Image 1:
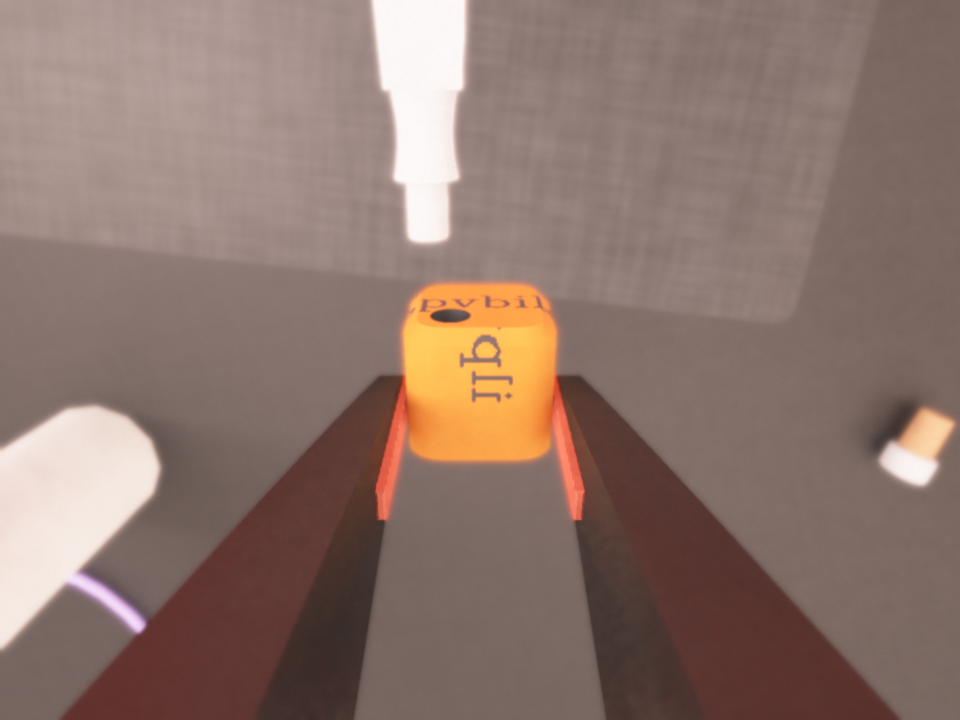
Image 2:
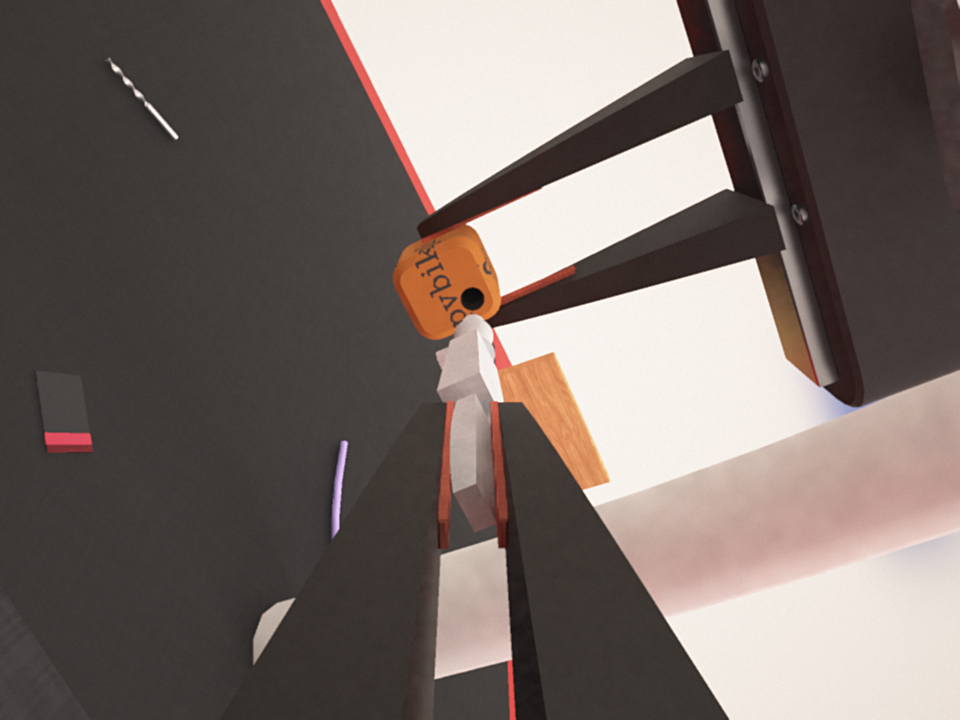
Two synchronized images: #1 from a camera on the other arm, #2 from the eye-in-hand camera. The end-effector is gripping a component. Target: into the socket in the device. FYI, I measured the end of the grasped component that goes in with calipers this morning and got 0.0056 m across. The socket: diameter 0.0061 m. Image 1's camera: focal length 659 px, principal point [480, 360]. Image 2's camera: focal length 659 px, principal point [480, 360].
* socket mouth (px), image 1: [450, 315]
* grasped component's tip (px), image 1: [428, 236]
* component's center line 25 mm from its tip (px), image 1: [422, 40]
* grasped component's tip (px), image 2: [473, 325]
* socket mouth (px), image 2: [472, 299]
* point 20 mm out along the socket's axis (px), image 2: [472, 324]
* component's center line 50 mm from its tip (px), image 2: [474, 421]
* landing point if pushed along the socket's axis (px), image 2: [473, 311]
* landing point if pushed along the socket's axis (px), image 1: [431, 312]
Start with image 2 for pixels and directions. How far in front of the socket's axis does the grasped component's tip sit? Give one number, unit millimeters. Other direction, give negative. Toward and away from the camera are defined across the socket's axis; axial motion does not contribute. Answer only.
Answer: -3.1
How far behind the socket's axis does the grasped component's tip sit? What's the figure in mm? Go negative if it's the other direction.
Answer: +3.1
